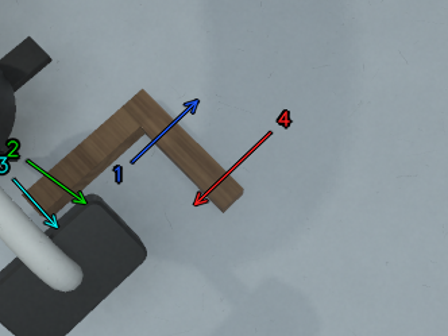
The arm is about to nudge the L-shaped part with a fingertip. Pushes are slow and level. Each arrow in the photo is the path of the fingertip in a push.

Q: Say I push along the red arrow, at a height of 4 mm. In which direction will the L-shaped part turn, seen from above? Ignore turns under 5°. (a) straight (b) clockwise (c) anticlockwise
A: b
